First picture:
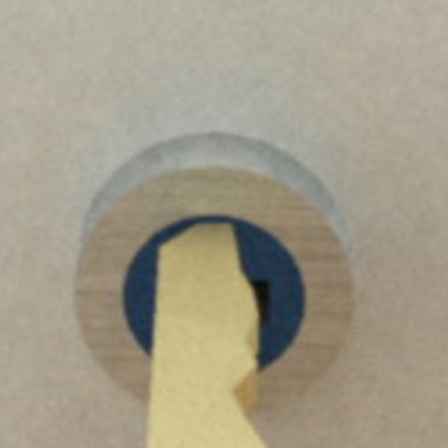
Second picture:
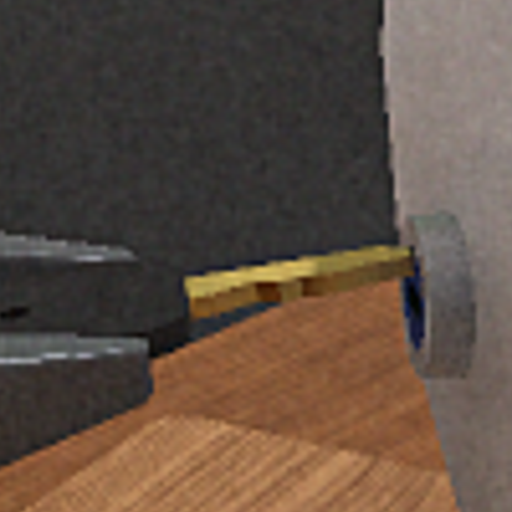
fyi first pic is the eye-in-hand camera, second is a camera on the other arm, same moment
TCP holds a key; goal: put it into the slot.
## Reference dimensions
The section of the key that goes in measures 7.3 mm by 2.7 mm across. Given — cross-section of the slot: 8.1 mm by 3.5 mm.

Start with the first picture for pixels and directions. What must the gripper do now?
Tilt the key's tail end 4° towards the camera, pivoting on its tip. Shift the key 4.8 mm away from the camera. Then push it straight in.
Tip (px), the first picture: [215, 241]
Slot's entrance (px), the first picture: [214, 301]
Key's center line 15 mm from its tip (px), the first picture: [212, 367]
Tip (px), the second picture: [410, 262]
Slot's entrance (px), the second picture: [413, 297]
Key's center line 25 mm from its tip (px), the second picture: [209, 295]
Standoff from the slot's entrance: 0.3 mm
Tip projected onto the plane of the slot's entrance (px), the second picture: [413, 262]
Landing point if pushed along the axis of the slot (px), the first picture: [215, 239]
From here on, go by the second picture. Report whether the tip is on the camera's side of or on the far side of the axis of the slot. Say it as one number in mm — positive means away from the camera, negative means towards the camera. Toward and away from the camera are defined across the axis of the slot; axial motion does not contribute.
-1.8
